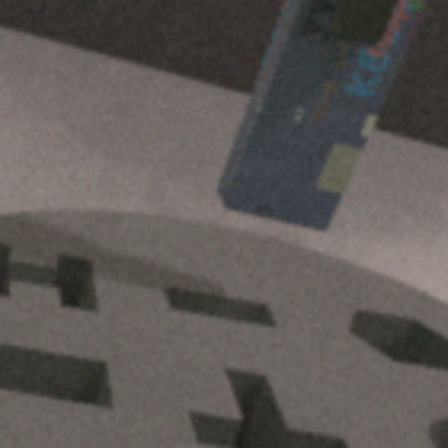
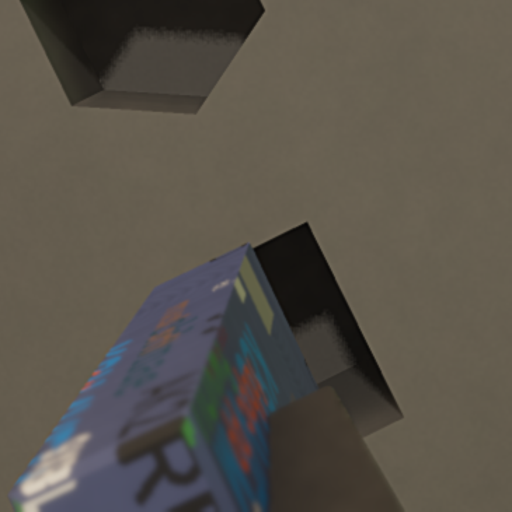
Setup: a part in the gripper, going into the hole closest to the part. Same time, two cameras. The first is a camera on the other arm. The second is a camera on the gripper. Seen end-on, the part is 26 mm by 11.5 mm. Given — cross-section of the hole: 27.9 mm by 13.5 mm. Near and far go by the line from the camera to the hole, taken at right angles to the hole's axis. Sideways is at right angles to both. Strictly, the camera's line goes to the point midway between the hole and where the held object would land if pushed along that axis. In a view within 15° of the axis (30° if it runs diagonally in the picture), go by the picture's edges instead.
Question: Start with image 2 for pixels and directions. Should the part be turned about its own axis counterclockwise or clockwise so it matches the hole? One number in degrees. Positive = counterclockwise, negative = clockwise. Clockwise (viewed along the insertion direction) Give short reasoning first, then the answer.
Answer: Across its leading end, its midline runs from [211, 391] to [294, 352]
Matched to the hole, that would run from [212, 392] to [294, 351]
So it's rolled about 1° clockwise
Final answer: 1
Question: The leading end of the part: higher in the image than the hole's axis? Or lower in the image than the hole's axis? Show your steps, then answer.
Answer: Leading end at [253, 371], hole at [308, 342]
Gap along the axis ≈ 25.7 mm
Pushed straight in, it lands at [256, 318]
Its miss has a component of 24.0 px toward the top of the picture
Scale that way ≈ 7.83 px/mm
Offset = 24.0 / 7.83 = 3.1 mm
Final answer: higher
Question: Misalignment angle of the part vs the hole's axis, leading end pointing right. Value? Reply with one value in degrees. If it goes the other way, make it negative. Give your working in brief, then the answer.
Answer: Leading end at [253, 371]
30 mm back along its center line: [238, 448]
If it were straight, that would be at [248, 462]
The difference has a component of 9.8 px left
At about 11.39 px/mm, that's 9.8 / 11.39 = 0.9 mm
Its tail end leans asin(0.9 / 30) = 2° that way, so its leading end points right
Final answer: 2
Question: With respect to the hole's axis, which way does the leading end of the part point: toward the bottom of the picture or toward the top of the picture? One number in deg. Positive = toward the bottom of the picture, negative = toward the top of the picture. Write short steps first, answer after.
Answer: Leading end at [253, 371]
30 mm back along its center line: [238, 448]
If it were straight, that would be at [248, 462]
The difference has a component of 14.3 px toward the top of the picture
At about 11.44 px/mm, that's 14.3 / 11.44 = 1.3 mm
Its tail end leans asin(1.3 / 30) = 2° that way, so its leading end points toward the bottom of the picture
Final answer: 2
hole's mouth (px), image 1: [219, 306]
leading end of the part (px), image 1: [269, 212]
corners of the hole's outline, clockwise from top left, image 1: [163, 285], [266, 304], [278, 328], [170, 309]
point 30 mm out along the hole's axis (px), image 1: [256, 199]
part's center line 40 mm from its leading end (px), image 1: [333, 53]
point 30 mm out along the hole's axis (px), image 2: [315, 411]
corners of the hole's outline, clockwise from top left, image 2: [213, 267], [307, 221], [404, 417], [309, 464]
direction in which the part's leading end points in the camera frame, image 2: [0.04, 0.06, 1.00]
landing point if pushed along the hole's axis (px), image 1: [237, 302]
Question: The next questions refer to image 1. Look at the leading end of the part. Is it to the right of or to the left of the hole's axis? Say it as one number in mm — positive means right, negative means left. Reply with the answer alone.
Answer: 4.0
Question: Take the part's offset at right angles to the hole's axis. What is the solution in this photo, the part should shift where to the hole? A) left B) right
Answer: A
